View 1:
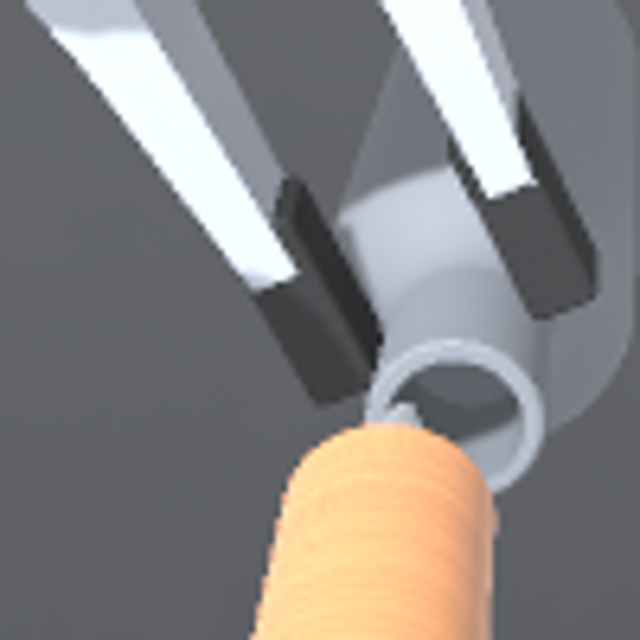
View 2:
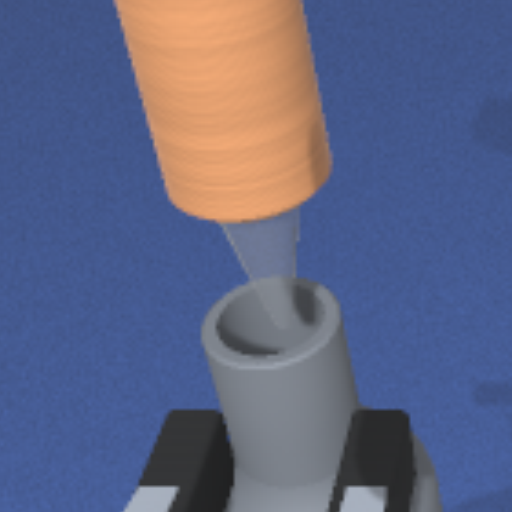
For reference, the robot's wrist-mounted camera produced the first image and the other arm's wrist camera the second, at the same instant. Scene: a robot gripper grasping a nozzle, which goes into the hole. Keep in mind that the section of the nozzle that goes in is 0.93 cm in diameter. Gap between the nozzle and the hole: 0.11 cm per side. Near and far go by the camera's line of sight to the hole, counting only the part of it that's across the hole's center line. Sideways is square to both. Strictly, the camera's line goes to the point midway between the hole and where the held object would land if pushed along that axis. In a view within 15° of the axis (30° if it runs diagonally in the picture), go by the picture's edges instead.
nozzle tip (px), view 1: (404, 412)
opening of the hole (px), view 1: (455, 424)
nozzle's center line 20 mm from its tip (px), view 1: (389, 522)
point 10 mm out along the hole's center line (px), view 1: (447, 472)
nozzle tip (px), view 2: (284, 323)
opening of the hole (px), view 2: (270, 318)
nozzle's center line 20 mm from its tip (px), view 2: (248, 165)
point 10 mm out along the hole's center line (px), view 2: (253, 248)
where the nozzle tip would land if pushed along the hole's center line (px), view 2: (288, 342)
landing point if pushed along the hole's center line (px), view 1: (407, 399)
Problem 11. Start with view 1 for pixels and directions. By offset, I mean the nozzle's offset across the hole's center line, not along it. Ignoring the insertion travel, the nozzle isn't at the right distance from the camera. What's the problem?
It's too close to the camera.
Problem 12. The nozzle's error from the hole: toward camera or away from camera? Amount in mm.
Toward camera, 1.4 mm.
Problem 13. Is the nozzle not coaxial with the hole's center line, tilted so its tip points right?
no
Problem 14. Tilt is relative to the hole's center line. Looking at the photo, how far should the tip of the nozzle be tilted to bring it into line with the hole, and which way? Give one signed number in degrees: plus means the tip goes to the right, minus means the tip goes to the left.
2°
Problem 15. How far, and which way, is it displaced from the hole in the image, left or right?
4.3 mm left
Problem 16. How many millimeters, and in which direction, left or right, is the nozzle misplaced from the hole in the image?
4.3 mm, left
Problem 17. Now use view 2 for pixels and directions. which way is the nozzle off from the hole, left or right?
right
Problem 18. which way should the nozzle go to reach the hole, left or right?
left
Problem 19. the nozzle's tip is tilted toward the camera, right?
yes
